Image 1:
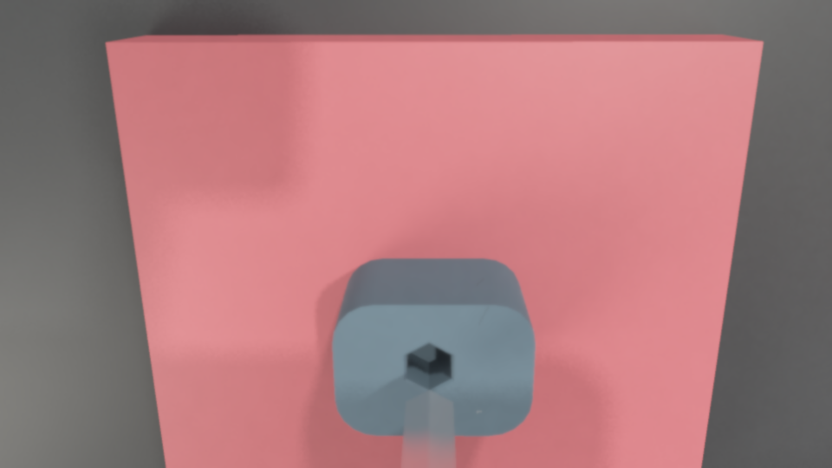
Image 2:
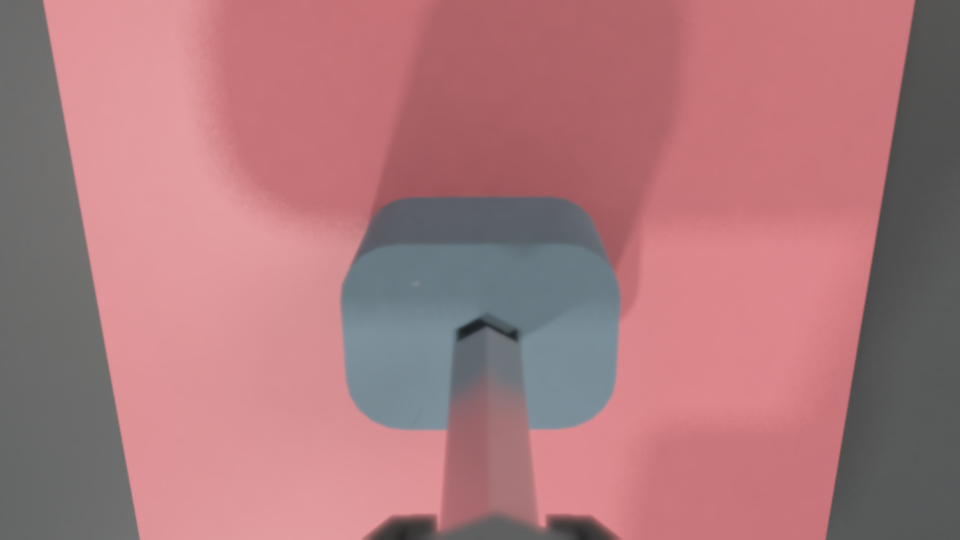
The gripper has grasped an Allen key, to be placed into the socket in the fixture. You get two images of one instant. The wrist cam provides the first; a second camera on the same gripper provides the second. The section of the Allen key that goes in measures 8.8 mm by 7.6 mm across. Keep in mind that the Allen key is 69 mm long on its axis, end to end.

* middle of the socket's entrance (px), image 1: [429, 368]
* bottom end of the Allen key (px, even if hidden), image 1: [429, 412]
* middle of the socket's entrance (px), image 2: [487, 347]
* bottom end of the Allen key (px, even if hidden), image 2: [486, 360]
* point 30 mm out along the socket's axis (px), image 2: [487, 484]
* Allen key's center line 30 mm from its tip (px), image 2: [489, 521]
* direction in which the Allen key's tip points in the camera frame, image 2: [-0.01, -0.35, 0.94]
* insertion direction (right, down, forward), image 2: [0.00, -0.35, 0.94]
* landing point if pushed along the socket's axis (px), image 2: [486, 327]
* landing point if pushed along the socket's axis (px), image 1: [429, 382]
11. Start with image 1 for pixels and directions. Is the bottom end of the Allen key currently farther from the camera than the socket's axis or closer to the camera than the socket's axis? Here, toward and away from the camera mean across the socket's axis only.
farther
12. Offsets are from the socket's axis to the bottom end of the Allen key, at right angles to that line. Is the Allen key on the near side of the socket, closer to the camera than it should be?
No
